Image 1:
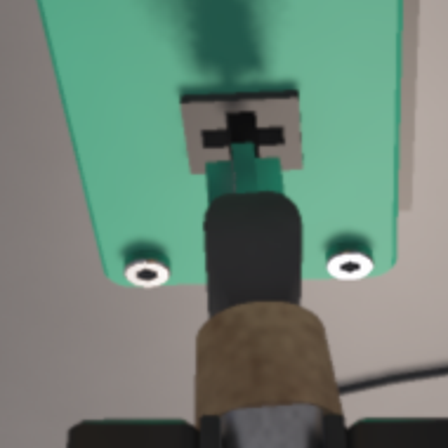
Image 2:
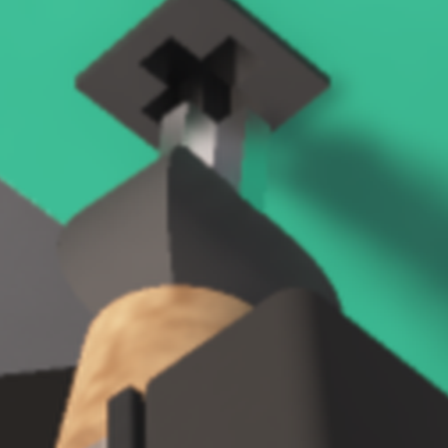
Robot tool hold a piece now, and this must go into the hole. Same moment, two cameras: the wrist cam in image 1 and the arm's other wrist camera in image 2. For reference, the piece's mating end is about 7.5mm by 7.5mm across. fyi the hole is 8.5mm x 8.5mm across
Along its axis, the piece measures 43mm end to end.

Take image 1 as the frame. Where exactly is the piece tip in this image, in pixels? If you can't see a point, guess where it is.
(242, 165)
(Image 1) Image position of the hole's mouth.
(242, 137)
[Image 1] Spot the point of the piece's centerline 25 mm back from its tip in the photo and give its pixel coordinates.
(265, 392)
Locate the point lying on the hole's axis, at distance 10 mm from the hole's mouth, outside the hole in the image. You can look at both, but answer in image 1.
(243, 218)
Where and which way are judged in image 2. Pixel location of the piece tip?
(215, 141)
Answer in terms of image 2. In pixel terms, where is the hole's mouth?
(201, 87)
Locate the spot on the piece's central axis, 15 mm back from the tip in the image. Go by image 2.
(198, 308)
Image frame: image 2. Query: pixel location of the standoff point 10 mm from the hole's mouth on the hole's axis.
(199, 183)
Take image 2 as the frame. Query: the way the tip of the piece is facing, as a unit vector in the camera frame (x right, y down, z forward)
[0.10, -0.58, 0.81]
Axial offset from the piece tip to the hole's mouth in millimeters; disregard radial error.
4.5 mm
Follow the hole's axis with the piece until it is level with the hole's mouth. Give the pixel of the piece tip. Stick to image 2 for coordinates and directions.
(216, 99)
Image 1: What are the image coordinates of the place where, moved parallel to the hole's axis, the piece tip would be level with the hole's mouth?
(242, 129)
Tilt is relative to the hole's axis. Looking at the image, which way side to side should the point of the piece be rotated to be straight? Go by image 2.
Left
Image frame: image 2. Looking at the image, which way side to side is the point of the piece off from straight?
Right
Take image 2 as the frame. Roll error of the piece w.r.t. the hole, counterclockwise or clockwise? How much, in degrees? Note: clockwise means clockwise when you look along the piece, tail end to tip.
Clockwise, 3 deg
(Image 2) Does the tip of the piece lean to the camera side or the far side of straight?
It leans to the camera side, by 3°.
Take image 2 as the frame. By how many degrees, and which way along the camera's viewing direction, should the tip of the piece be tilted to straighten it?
3° away from the camera
